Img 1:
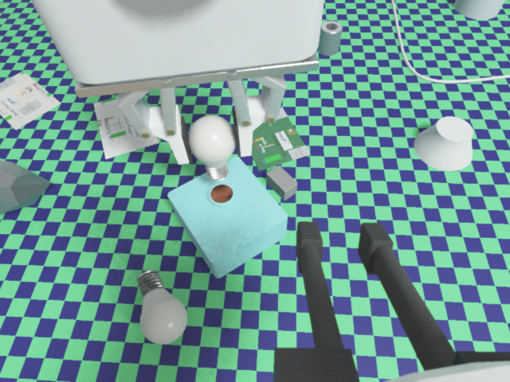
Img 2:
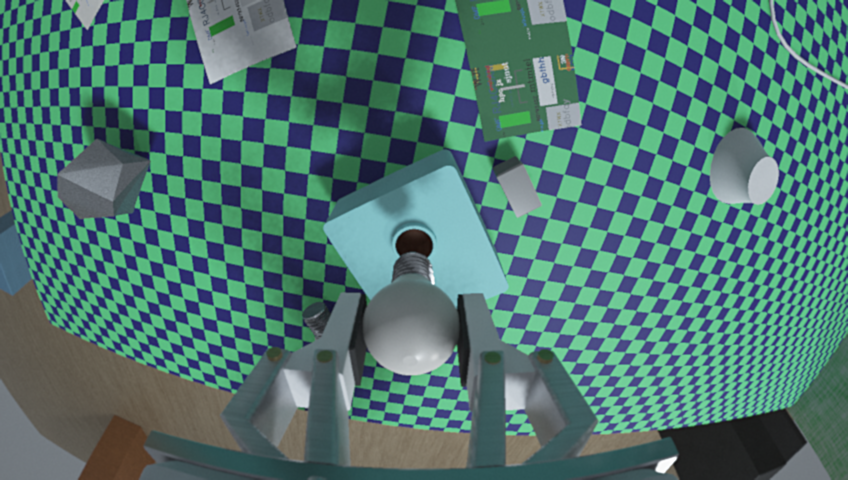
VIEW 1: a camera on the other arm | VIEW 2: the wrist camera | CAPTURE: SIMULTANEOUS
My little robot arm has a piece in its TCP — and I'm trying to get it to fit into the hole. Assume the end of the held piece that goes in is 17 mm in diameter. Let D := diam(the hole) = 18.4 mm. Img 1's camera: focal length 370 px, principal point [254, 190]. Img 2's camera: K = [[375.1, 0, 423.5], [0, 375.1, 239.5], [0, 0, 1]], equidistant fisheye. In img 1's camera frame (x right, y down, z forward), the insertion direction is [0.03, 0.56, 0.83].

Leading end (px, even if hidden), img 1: [218, 172]
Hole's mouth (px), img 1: [221, 193]
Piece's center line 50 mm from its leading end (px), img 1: [209, 125]
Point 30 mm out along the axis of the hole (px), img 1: [217, 171]
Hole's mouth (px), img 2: [414, 246]
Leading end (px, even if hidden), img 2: [412, 269]
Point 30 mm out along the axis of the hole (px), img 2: [412, 281]
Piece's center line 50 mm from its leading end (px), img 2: [410, 354]
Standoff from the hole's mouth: 24.6 mm
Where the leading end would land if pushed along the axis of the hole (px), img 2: [414, 241]
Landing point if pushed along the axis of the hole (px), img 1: [221, 191]

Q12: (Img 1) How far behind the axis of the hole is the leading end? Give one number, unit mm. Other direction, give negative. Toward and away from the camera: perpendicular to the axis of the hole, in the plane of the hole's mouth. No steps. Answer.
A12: 2.5

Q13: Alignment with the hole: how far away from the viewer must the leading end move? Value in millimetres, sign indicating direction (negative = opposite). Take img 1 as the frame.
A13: -2.5

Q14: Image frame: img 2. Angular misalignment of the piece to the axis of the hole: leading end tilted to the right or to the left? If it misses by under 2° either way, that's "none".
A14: none
